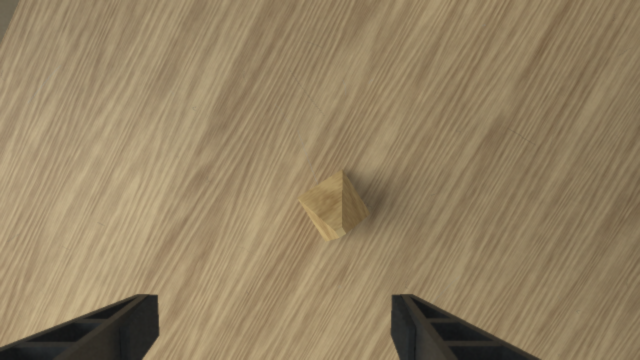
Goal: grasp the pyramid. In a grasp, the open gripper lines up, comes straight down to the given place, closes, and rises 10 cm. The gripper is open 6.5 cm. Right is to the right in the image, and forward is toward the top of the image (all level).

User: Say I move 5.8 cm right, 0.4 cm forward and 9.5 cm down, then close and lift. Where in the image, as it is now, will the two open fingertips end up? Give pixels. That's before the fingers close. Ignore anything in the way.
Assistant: (342, 223) and (474, 223)

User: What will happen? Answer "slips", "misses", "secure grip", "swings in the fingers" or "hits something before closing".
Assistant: hits something before closing

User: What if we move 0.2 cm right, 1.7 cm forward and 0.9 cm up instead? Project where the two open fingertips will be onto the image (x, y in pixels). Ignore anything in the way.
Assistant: (153, 266) and (407, 266)

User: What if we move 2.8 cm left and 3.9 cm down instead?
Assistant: (118, 269) and (296, 269)

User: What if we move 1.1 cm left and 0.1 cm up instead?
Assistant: (117, 316) and (351, 316)
